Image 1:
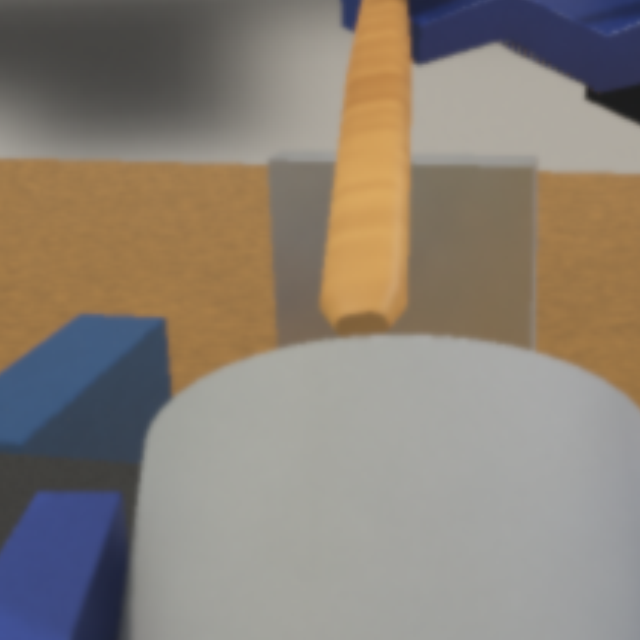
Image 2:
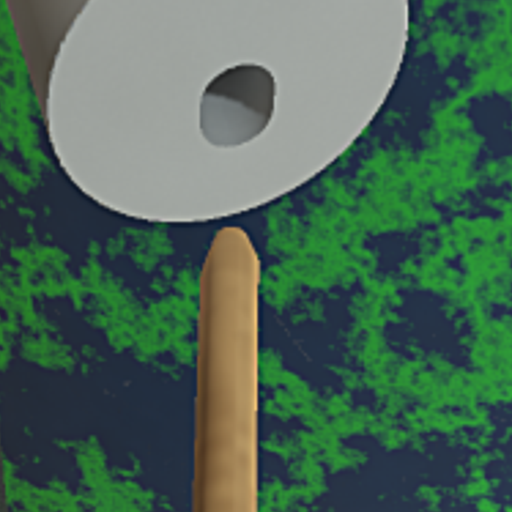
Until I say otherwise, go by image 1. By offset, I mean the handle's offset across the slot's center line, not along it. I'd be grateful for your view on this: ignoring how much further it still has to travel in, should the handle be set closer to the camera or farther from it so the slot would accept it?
closer
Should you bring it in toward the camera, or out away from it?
In toward the camera
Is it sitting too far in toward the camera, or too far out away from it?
Too far out away from it
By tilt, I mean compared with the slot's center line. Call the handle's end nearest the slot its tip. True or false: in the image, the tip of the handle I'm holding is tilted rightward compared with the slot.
False
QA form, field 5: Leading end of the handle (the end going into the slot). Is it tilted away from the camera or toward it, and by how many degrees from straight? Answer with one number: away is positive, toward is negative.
-18.2°
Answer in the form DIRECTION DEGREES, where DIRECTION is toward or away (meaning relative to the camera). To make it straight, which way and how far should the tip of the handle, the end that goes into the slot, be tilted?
away 18.2
